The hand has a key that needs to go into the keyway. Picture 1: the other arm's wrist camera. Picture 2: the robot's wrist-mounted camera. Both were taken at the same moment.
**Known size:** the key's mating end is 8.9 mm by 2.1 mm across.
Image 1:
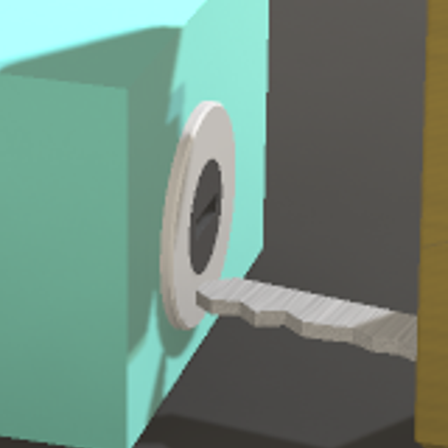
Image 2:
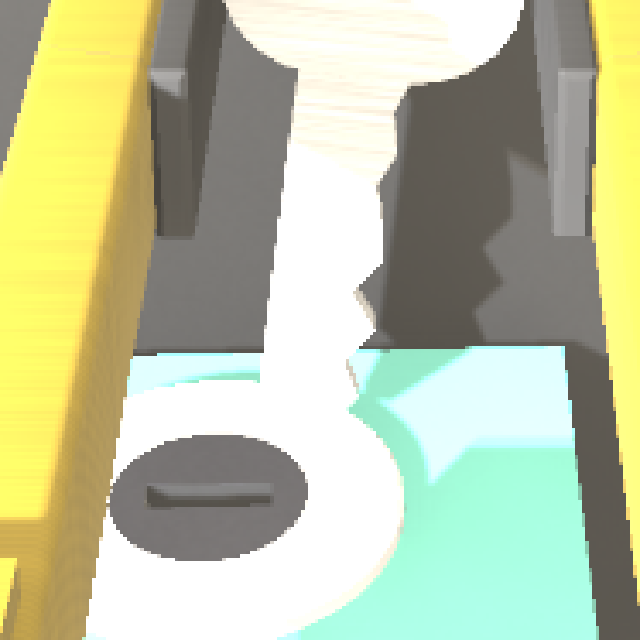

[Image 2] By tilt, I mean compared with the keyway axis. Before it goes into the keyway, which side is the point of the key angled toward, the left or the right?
It's angled toward the left.
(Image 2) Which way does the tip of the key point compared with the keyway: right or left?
Left
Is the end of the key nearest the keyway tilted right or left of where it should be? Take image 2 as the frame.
left
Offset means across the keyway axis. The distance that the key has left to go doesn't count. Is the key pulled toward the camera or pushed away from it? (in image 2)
pushed
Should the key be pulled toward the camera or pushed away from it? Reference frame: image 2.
pulled
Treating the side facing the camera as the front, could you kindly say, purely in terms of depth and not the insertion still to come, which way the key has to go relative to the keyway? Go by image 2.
Toward the front
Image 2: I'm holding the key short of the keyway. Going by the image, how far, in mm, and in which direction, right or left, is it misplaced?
8.2 mm, right
